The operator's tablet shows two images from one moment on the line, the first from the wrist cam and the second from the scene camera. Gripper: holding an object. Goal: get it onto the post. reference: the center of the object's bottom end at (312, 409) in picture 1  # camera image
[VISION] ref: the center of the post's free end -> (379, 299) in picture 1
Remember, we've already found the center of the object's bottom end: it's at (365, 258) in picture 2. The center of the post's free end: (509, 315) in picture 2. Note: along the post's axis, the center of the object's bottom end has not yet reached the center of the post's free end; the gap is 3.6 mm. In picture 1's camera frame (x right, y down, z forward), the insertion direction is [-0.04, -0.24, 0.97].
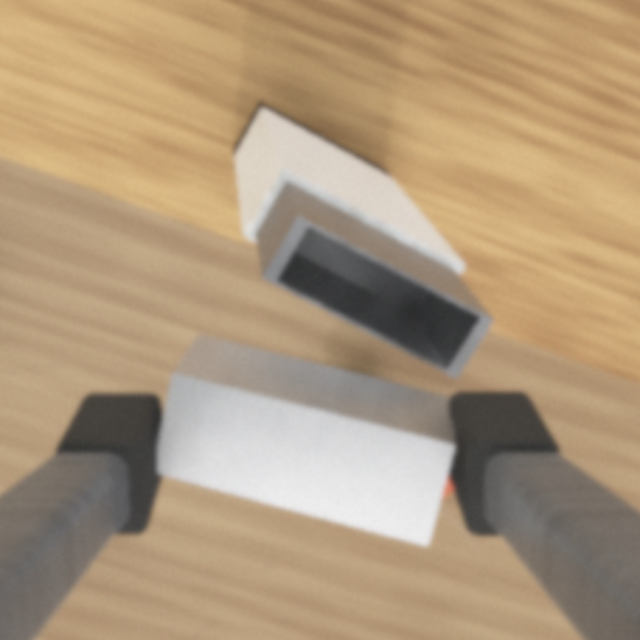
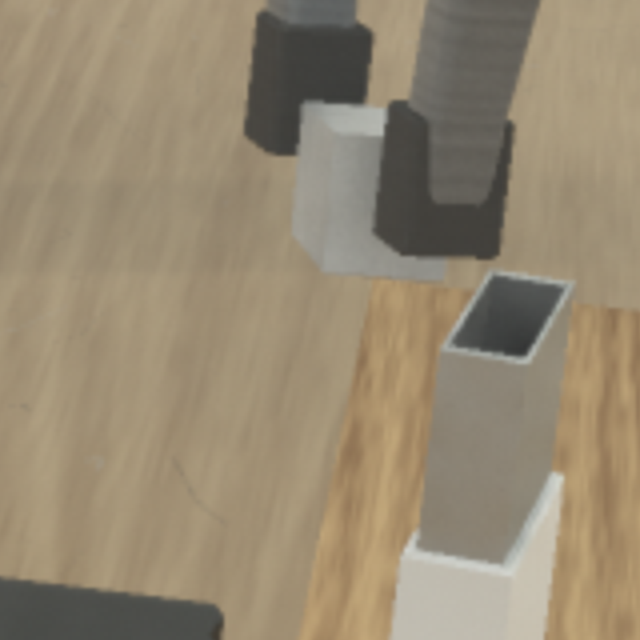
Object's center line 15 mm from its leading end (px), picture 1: (300, 454)
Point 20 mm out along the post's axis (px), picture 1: (405, 350)
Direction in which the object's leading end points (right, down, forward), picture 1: [0.15, -0.19, 0.97]
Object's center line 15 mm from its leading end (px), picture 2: (376, 133)
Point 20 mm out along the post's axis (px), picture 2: (528, 154)
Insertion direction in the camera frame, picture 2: [-0.10, 0.95, 0.29]
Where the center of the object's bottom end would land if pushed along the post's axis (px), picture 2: (361, 287)
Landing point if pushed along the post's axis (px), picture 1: (310, 399)
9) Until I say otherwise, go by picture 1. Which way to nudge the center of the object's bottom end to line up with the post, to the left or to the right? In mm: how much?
Right, 14 mm
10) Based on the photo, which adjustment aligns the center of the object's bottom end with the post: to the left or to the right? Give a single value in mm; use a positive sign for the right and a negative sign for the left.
+14
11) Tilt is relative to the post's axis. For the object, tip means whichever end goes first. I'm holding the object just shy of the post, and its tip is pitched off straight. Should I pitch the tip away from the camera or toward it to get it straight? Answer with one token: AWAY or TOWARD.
TOWARD
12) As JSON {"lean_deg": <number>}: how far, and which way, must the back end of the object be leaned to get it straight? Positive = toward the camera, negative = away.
{"lean_deg": -6}
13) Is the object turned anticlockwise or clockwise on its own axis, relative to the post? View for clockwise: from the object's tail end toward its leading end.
Anticlockwise
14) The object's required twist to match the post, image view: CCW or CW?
CW
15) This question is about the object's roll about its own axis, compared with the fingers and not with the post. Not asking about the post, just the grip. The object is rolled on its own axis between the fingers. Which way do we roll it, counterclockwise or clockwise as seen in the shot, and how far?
Counterclockwise, 13°
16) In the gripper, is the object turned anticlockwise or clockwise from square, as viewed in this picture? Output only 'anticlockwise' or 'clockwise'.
clockwise
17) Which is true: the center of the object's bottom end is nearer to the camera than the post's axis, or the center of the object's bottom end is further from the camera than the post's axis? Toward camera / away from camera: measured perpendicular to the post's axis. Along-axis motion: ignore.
Further
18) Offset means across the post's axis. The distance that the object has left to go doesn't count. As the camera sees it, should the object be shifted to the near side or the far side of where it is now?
the near side
